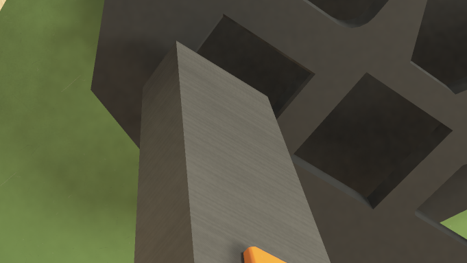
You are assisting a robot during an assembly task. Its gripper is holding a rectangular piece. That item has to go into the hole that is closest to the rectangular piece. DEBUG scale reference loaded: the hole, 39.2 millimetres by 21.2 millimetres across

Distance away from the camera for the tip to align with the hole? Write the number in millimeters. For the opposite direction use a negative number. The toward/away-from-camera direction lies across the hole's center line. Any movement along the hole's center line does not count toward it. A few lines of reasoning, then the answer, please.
Tip at [205, 92], hole at [250, 69]
Gap along the axis ≈ 5.8 mm
Pushed straight in, it lands at [204, 84]
Its miss has a component of 3.1 px farther from the camera
Scale that way ≈ 2.51 px/mm
Offset = 3.1 / 2.51 = 1.2 mm
=> -1.2
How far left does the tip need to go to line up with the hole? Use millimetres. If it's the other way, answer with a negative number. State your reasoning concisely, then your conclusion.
Tip at [205, 92], hole at [250, 69]
Gap along the axis ≈ 5.8 mm
Pushed straight in, it lands at [204, 84]
Its miss has a component of 48.2 px left
Scale that way ≈ 2.81 px/mm
Offset = 48.2 / 2.81 = 17.2 mm
=> -17.2
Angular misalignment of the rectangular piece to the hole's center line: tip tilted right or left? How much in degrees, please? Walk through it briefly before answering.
Tip at [205, 92]
50 mm back along its center line: [220, 176]
If it were straight, that would be at [219, 176]
The difference has a component of 0.3 px right
At about 3.7 px/mm, that's 0.3 / 3.7 = 0.1 mm
Its tail end leans asin(0.1 / 50) = 0° that way
=> 0°
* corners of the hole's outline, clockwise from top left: [223, 17], [311, 74], [275, 117], [188, 64]
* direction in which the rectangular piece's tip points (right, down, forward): [-0.03, -0.44, 0.90]
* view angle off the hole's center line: 26°
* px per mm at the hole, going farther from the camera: 2.5
